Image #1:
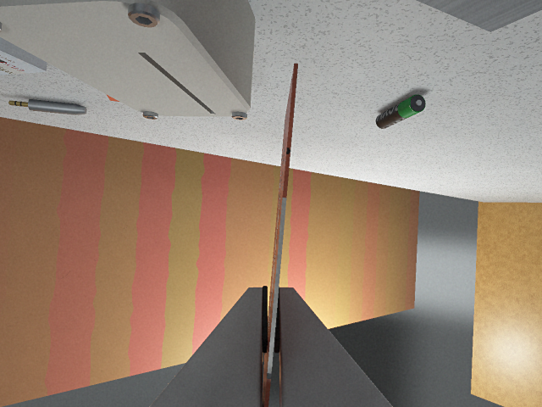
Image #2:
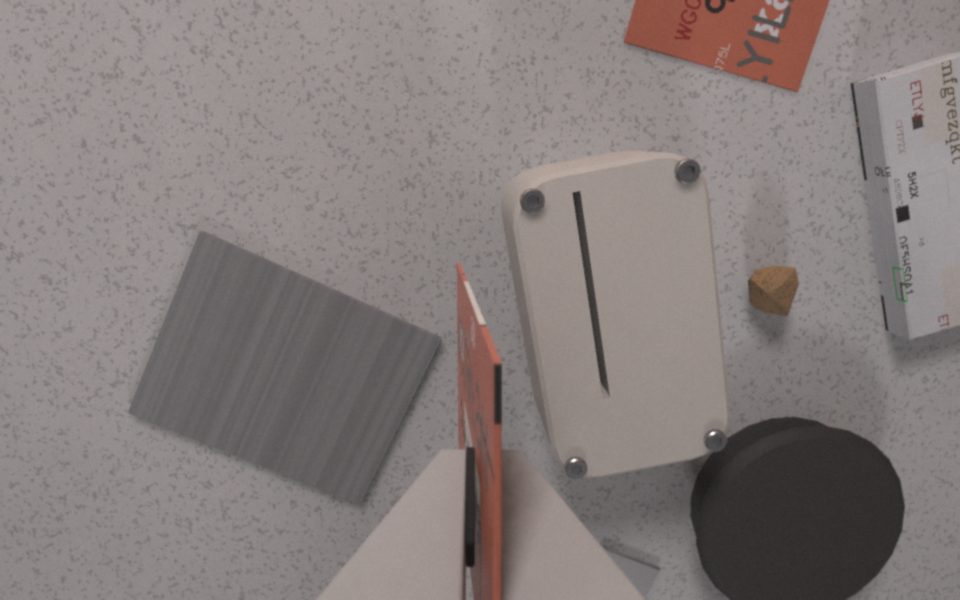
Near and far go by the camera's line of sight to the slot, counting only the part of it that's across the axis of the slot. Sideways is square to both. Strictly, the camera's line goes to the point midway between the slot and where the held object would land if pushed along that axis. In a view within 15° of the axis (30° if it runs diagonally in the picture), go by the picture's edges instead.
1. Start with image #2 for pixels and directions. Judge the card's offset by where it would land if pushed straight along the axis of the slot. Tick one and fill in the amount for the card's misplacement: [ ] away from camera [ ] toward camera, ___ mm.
Away from camera, 2 mm

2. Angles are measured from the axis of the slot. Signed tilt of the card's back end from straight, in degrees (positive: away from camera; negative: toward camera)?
-2°

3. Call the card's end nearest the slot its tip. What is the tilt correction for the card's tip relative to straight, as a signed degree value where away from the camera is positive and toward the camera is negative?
-2°

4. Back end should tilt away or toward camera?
away

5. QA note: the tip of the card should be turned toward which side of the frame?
Right

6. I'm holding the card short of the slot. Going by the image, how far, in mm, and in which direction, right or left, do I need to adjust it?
38 mm, right

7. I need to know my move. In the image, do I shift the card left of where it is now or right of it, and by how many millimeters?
Right of it, 38 mm

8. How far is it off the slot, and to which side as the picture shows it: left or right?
38 mm to the left

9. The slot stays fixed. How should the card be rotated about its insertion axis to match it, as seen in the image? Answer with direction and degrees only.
counterclockwise 11 degrees

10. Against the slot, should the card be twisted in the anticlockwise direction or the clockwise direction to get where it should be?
anticlockwise
